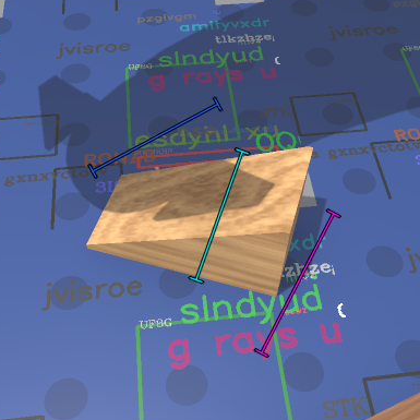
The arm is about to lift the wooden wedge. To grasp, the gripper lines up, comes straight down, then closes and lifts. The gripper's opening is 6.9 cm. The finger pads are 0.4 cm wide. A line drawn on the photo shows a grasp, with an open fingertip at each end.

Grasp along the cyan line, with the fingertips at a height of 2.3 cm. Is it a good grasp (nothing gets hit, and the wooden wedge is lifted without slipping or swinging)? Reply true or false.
true
